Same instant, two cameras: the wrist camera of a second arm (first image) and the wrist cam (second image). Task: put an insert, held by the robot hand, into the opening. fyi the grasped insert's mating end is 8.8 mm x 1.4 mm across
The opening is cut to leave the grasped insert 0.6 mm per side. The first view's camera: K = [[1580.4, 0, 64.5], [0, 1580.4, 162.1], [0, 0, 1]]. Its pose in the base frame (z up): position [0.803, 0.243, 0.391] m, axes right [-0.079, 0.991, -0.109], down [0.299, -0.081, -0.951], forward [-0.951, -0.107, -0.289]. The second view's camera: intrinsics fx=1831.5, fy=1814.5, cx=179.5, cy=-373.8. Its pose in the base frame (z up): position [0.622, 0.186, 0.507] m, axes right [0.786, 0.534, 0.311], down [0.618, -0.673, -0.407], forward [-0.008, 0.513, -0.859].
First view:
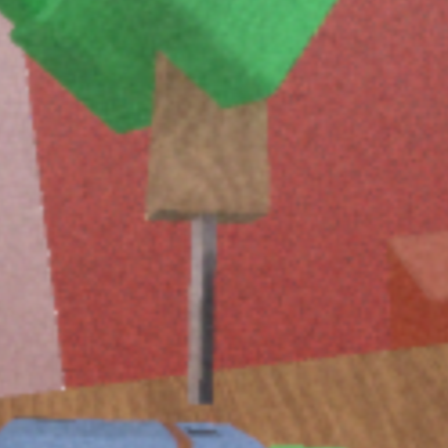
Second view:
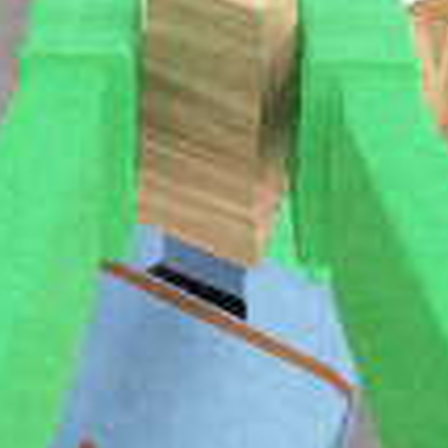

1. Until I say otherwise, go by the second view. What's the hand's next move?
Roll the insert 3° clockwise, as seen from its back end. Then slide it straight in.
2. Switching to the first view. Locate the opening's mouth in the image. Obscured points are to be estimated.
(202, 432)
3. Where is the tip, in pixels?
(200, 403)
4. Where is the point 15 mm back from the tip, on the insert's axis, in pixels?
(204, 249)
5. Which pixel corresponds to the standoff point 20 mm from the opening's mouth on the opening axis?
(207, 226)
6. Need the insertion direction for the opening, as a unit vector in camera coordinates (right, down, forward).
[-0.03, 0.99, -0.12]
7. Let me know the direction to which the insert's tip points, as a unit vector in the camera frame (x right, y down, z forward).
[-0.03, 0.99, -0.12]
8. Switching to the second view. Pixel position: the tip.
(205, 276)
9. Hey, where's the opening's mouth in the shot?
(202, 283)
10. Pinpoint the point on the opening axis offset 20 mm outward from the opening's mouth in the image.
(206, 193)
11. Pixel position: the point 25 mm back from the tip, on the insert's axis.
(212, 159)
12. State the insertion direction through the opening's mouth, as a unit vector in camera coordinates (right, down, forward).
[-0.01, 0.69, 0.72]
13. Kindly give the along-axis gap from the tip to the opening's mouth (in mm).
2.7
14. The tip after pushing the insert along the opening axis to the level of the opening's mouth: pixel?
(204, 287)
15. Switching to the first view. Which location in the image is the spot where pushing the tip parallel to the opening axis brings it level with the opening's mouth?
(199, 432)
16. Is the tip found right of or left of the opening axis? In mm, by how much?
0.3 mm left
